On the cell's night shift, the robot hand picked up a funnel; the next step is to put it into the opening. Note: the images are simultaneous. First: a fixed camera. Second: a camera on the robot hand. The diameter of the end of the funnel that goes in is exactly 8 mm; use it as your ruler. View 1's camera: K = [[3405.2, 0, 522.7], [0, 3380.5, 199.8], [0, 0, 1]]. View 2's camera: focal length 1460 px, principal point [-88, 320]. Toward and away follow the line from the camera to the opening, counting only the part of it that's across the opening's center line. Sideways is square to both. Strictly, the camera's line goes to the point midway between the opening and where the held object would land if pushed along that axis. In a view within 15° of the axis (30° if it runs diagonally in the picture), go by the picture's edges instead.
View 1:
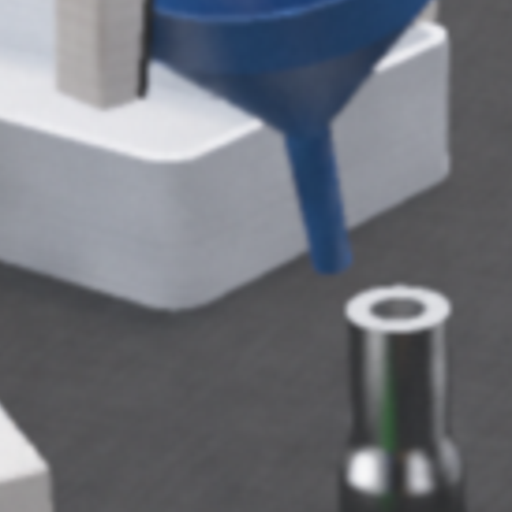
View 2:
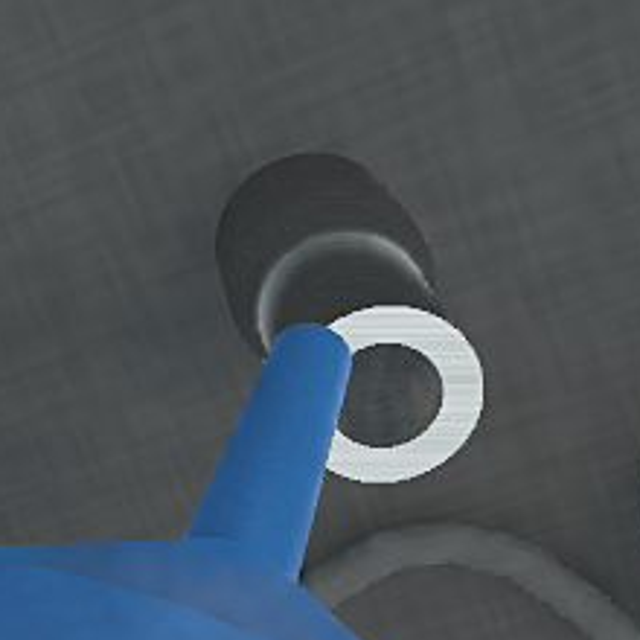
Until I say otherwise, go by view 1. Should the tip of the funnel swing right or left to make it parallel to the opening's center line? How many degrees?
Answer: 7° left

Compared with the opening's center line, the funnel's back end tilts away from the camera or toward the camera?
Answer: toward
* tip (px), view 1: [331, 261]
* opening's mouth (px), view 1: [398, 309]
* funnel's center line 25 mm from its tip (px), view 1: [309, 147]
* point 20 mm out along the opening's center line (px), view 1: [395, 197]
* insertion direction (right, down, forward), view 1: [0.01, 0.92, 0.39]
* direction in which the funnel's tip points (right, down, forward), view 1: [0.10, 0.74, 0.66]
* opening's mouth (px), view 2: [384, 396]
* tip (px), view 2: [311, 357]
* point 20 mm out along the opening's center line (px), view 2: [436, 501]
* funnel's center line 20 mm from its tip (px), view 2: [260, 500]
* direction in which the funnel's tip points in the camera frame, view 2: [0.39, -0.48, 0.79]
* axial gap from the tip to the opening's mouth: 8.8 mm
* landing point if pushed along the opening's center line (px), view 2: [296, 320]
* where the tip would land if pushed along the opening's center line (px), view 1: [333, 310]

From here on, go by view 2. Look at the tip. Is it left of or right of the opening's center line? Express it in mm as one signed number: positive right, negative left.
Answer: -4.1

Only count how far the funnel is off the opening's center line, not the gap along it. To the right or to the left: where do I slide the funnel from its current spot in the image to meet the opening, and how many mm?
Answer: To the right, 4.1 mm
